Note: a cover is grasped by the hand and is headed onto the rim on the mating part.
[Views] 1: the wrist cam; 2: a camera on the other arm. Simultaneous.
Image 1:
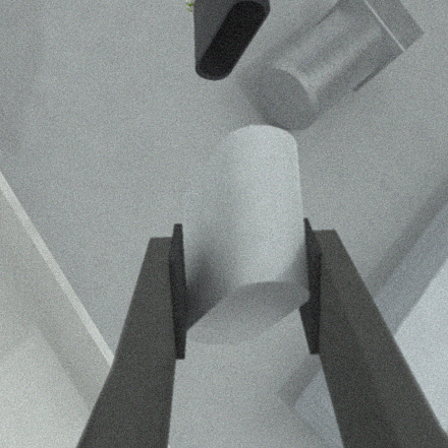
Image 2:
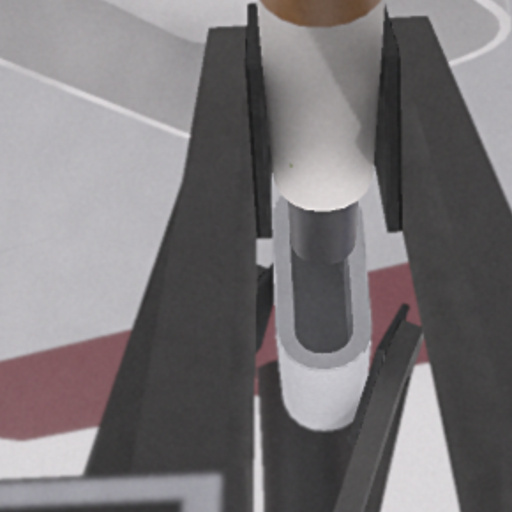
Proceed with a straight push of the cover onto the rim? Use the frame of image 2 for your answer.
Yes. It's lined up and straight, so slide it straight on.
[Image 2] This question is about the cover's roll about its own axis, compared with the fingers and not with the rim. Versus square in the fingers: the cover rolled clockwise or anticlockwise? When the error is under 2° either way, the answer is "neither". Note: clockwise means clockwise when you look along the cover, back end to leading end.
Clockwise
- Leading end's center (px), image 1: (236, 172)
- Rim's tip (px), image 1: (230, 40)
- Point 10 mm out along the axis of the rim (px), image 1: (232, 84)
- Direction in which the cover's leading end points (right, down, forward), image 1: [-0.03, -0.94, 0.35]
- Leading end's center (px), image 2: (320, 271)
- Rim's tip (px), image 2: (319, 173)
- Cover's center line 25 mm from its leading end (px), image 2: (321, 336)
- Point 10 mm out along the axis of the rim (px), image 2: (320, 211)
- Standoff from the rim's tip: 29 mm
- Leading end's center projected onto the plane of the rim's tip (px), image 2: (318, 172)
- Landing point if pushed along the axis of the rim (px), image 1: (230, 41)
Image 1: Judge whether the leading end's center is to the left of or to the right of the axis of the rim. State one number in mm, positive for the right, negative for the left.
0
